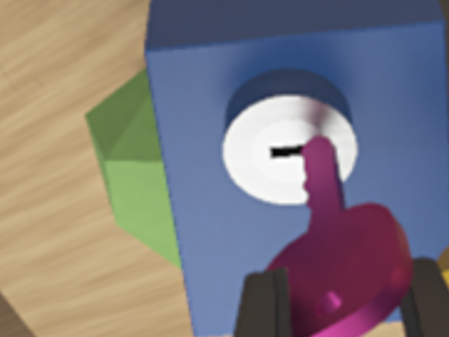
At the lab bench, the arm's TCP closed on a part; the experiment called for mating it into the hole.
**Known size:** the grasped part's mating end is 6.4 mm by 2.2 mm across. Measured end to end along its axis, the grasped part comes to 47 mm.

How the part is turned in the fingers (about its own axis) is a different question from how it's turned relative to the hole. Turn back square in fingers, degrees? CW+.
+28°
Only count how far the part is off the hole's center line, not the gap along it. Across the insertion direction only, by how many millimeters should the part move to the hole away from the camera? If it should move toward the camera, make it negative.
+2 mm
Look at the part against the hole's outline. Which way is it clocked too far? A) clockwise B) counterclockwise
B
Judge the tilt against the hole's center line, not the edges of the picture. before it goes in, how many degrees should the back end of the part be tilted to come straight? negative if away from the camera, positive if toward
-9°
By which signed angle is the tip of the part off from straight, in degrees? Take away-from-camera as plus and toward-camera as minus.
+9°
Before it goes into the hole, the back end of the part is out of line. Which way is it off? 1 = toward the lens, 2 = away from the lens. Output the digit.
1
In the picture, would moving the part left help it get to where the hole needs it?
Yes
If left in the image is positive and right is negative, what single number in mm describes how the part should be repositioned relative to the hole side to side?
+4 mm
